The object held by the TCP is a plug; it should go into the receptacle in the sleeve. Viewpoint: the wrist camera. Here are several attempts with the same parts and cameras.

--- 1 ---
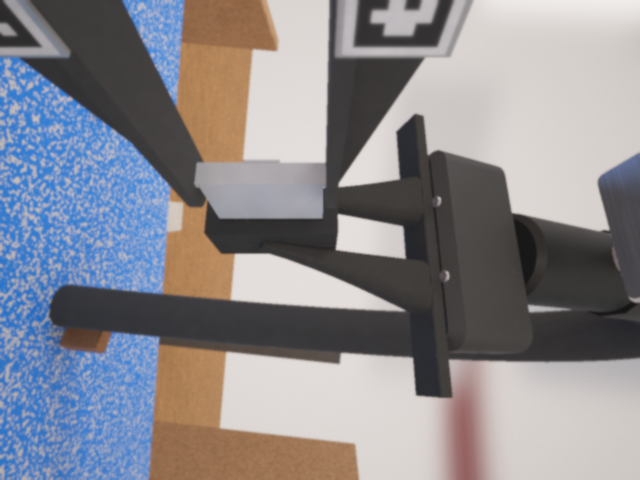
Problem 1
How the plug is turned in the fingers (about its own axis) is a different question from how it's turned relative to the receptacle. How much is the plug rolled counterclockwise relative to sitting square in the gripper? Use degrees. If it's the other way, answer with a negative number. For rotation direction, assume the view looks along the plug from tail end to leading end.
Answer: 0

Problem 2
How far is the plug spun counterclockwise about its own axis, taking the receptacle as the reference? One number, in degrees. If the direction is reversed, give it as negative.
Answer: 0

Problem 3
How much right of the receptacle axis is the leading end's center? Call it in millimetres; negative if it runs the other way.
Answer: 0

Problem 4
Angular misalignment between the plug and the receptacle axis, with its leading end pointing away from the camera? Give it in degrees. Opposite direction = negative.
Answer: 0

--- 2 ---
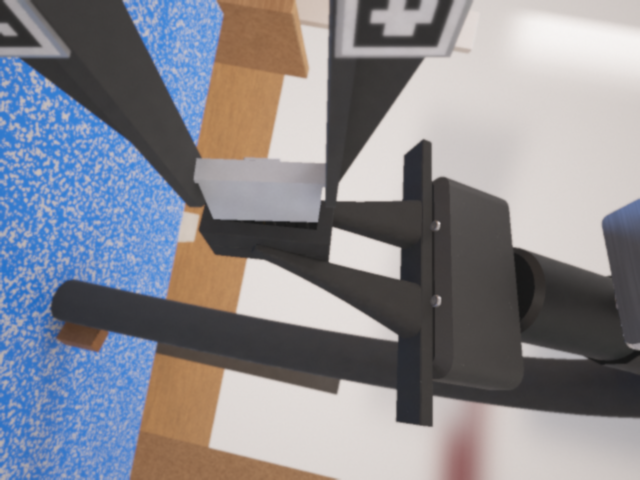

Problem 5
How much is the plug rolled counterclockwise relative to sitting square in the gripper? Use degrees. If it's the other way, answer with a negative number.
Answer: 0

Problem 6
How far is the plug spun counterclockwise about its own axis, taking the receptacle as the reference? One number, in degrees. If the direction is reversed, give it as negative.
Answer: 6

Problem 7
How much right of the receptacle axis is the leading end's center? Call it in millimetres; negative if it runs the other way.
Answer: 0

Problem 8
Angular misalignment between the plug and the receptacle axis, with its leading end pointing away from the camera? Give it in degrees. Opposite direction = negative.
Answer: 1

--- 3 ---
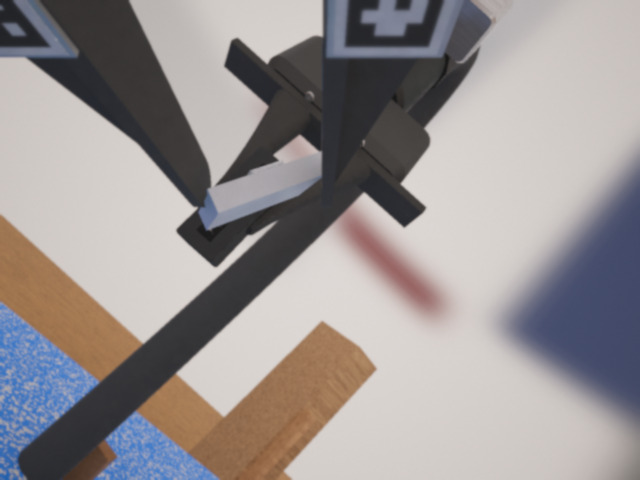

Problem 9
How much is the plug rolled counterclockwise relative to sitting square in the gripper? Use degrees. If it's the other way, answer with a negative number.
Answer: 27

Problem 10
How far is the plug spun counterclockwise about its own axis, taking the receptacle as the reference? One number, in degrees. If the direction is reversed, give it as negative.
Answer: -23

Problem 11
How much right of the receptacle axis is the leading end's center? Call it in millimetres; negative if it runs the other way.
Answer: 5

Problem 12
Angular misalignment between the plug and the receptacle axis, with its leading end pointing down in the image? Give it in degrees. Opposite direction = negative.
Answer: 1
